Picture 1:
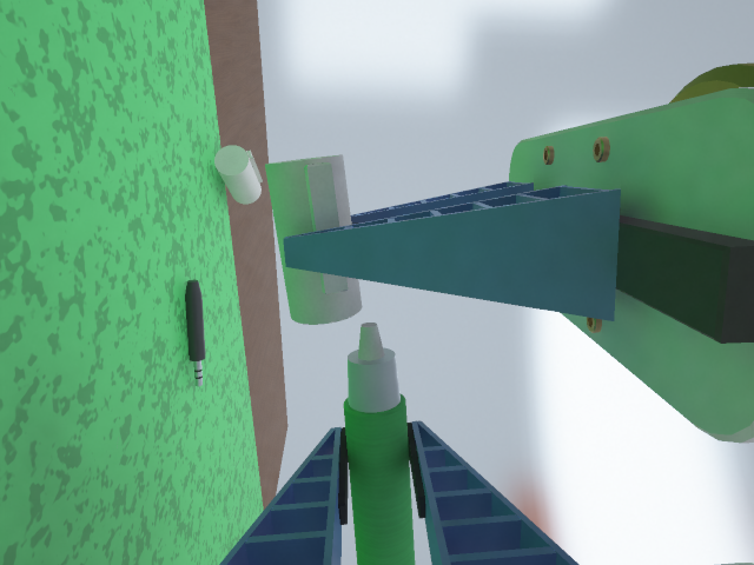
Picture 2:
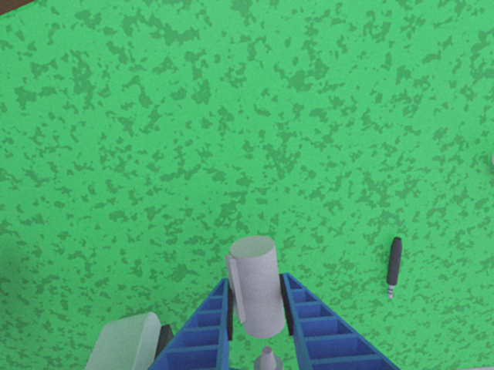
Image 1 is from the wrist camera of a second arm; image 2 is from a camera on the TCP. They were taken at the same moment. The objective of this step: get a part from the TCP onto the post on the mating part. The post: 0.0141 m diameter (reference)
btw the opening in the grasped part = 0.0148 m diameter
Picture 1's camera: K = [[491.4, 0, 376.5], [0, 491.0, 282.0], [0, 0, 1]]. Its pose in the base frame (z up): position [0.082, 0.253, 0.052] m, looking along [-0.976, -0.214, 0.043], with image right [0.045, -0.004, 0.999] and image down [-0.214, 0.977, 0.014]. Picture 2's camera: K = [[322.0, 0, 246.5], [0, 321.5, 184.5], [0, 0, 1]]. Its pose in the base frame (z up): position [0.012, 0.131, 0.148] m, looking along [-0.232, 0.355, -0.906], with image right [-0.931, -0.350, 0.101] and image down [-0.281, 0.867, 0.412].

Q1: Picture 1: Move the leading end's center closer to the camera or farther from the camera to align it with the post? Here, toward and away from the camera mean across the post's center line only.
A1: Closer

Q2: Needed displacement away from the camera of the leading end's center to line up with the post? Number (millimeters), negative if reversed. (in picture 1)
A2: -1.1

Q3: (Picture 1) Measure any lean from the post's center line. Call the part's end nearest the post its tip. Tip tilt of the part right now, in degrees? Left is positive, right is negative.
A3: -3°

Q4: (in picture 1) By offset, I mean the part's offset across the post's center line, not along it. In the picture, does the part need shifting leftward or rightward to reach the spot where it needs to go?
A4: It needs shifting rightward.

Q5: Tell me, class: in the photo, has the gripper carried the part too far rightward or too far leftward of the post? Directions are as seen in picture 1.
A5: It has carried it too far leftward.

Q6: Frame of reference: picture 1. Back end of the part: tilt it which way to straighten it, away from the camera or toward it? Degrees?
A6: Away from the camera, 3°
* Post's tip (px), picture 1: (369, 324)
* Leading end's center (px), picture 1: (326, 311)
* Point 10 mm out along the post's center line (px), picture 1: (366, 287)
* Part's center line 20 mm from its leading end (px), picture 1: (315, 236)
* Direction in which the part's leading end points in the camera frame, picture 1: [0.11, 0.96, 0.27]
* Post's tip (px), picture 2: (266, 349)
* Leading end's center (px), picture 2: (264, 323)
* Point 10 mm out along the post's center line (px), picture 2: (265, 331)
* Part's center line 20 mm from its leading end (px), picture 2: (258, 284)
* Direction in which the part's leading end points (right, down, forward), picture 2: [0.14, 0.94, 0.30]
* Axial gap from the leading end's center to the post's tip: 4.2 mm
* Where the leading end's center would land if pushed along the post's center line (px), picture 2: (264, 330)
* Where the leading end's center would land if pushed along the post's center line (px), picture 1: (328, 327)

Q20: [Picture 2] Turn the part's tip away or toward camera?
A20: away

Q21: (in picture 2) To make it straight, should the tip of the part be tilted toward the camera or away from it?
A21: The tip should be tilted 2° away from the camera.
